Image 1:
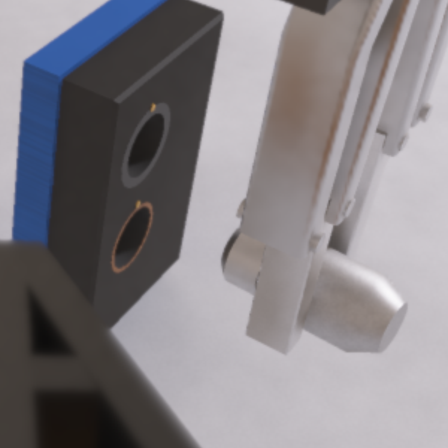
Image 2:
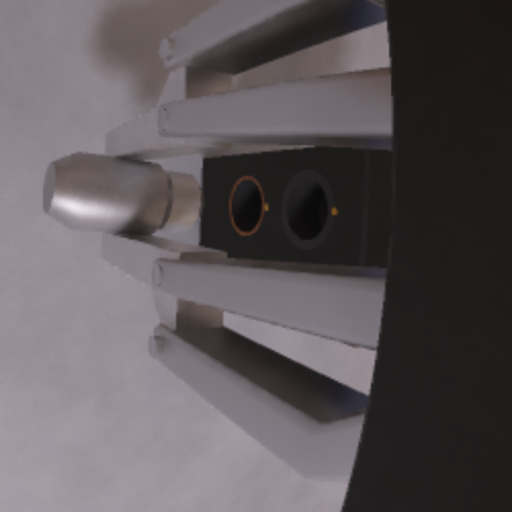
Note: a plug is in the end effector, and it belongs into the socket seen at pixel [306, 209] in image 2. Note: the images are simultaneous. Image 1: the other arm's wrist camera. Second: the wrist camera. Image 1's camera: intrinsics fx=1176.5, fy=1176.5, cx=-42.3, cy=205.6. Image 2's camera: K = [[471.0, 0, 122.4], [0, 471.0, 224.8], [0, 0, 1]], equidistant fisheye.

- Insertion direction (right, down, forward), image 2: [0.93, 0.01, 0.36]
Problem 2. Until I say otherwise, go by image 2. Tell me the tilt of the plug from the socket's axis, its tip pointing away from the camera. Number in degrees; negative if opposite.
1
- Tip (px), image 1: [234, 246]
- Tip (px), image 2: [192, 204]
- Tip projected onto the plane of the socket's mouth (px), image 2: [268, 207]
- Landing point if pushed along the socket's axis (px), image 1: [137, 201]
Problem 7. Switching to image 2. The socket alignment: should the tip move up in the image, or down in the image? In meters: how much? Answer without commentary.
0.000 m
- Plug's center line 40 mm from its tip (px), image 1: [378, 320]
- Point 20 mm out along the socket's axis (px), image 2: [253, 207]
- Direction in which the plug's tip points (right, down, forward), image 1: [-0.74, -0.42, 0.52]
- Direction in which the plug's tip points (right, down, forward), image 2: [0.92, 0.08, 0.38]
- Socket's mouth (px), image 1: [146, 145]
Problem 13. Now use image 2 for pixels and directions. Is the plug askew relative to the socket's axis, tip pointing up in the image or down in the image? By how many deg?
Down, 4 degrees
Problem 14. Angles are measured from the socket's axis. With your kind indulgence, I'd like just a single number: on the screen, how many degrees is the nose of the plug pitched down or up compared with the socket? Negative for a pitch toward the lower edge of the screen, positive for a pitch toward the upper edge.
-4°
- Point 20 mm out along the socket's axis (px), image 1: [215, 175]
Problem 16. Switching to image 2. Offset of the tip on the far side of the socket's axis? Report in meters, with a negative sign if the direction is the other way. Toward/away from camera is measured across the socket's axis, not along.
0.019
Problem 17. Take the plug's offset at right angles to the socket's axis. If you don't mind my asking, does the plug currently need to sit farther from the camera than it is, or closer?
closer
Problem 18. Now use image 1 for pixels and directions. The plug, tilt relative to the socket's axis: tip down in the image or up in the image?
Up
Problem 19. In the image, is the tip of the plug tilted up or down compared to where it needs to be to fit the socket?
up
